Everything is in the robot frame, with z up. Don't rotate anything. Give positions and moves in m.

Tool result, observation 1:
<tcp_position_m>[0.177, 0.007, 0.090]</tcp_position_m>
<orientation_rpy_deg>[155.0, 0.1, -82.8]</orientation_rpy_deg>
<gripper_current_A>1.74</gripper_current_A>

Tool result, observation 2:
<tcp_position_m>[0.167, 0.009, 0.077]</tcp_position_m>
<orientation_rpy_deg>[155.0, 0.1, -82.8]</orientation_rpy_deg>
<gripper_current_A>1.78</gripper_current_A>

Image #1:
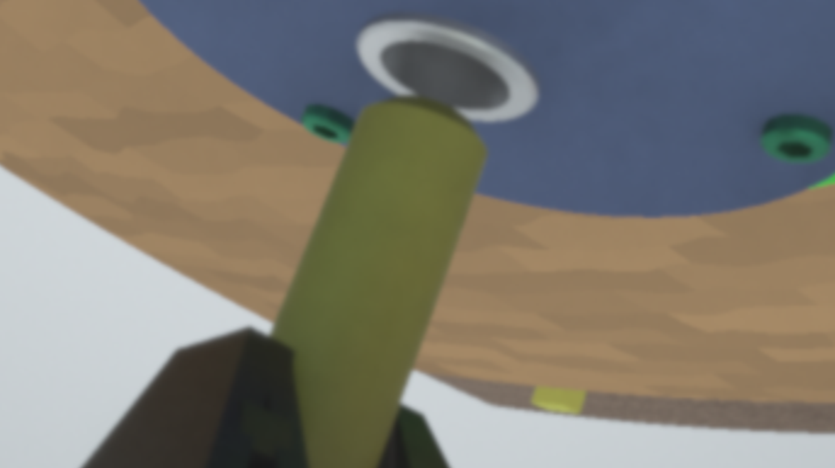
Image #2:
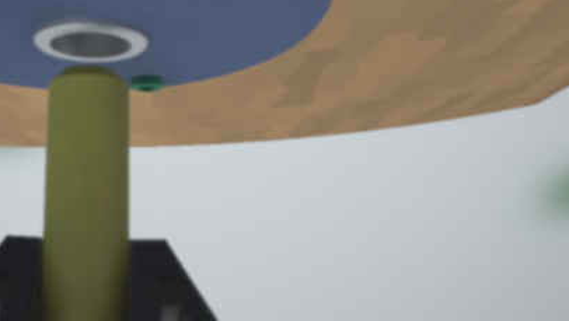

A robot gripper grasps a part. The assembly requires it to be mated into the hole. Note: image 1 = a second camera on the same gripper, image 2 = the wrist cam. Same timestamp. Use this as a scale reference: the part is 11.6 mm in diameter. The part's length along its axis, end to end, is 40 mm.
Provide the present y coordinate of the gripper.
0.009
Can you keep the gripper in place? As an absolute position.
[0.167, 0.009, 0.077]
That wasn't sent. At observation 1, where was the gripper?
[0.177, 0.007, 0.090]
